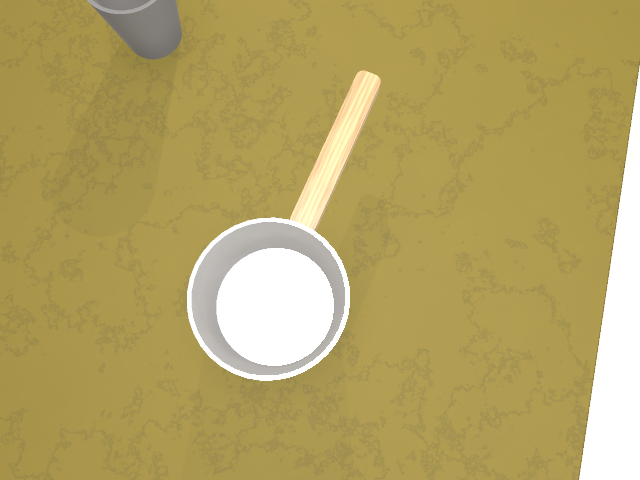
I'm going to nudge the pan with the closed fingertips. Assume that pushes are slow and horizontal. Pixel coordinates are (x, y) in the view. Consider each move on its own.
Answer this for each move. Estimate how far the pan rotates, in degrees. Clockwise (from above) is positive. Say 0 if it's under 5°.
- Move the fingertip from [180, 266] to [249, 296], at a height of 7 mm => -15
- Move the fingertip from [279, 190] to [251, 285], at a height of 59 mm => -27
